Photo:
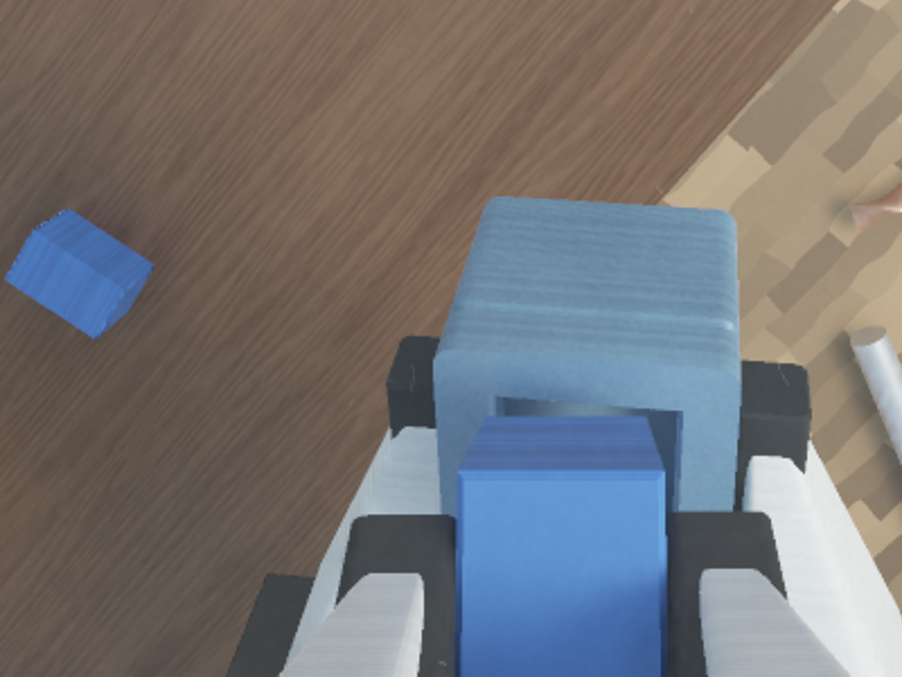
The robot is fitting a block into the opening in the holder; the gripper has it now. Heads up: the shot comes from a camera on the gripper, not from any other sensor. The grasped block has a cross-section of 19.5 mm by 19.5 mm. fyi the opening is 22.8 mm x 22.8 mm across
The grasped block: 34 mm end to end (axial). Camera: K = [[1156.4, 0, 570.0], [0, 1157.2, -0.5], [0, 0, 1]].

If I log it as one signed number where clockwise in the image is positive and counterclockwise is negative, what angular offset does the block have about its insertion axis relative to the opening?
-2°
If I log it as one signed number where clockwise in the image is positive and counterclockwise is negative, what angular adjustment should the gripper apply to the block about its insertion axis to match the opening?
2°
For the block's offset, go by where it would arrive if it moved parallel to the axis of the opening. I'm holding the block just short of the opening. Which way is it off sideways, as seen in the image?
Left.
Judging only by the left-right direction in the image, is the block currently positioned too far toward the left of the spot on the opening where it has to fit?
Yes
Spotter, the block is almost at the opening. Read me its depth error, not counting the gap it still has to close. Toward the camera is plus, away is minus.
+3 mm
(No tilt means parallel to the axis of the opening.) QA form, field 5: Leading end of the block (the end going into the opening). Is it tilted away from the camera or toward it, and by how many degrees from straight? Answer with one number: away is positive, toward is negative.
34°
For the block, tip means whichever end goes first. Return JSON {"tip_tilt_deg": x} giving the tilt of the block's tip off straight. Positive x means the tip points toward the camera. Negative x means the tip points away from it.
{"tip_tilt_deg": -34}
